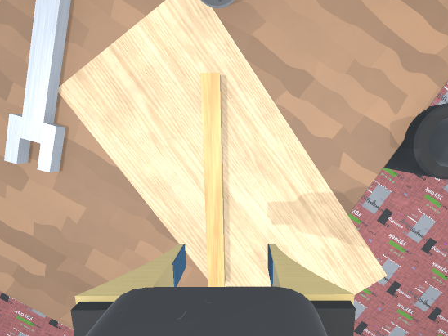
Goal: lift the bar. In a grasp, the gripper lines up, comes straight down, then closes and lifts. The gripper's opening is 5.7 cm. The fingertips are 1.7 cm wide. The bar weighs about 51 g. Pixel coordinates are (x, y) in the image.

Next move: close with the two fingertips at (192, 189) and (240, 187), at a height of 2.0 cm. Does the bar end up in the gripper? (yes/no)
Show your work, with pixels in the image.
Way in: clear.
Between the pads: nothing. They close 0.6 cm short of it.
Answer: no
